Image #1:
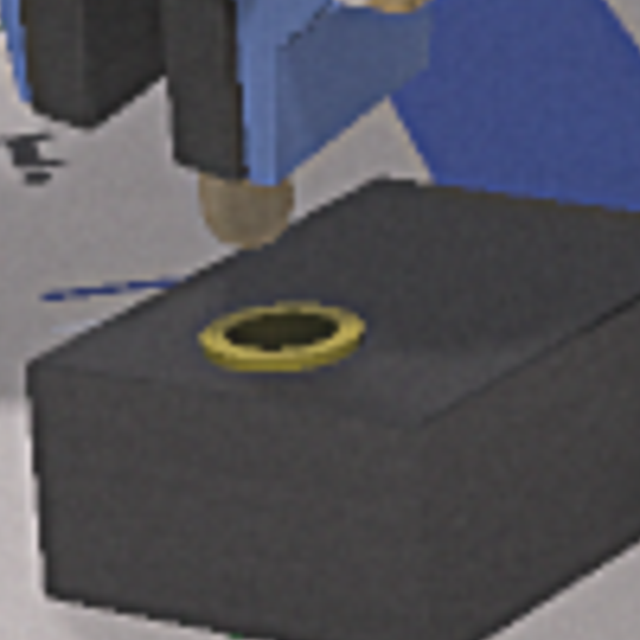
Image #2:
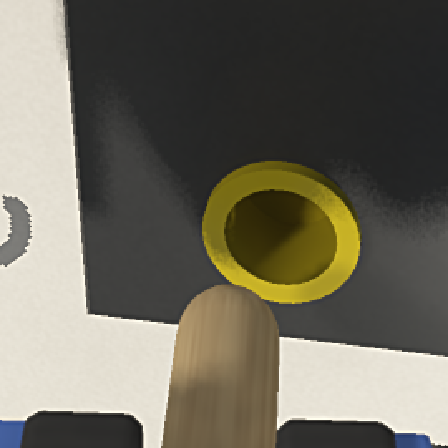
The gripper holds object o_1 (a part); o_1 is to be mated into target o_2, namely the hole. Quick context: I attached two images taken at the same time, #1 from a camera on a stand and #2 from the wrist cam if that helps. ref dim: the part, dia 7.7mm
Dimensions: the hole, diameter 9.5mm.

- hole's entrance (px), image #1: [281, 331]
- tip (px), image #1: [249, 241]
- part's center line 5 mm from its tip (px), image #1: [245, 188]
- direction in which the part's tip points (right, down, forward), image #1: [0.14, 0.79, 0.59]
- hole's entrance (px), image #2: [280, 238]
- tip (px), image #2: [231, 297]
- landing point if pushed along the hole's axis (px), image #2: [247, 233]
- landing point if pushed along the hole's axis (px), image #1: [255, 326]
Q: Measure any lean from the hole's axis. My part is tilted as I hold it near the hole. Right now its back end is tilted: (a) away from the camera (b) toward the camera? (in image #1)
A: b
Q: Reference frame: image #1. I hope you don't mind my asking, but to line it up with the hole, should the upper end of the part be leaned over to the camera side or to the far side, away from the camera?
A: Far side
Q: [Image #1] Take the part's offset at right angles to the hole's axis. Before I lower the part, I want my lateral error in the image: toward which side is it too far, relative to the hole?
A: The left.
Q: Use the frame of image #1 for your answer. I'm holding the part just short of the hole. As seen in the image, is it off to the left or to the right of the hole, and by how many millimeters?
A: To the left, 2.1 mm
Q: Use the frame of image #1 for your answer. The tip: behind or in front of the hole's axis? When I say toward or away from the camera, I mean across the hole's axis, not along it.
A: behind
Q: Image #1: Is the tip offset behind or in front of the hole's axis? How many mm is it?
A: behind, 1.7 mm
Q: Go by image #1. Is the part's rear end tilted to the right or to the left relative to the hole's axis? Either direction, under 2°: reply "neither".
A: neither
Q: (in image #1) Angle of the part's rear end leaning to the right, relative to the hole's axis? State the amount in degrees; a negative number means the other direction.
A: -1
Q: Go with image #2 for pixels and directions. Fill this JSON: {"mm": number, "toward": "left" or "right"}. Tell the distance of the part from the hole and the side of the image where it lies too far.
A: {"mm": 2.7, "toward": "left"}
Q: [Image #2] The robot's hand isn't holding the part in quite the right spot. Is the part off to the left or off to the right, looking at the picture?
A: It's off to the left.
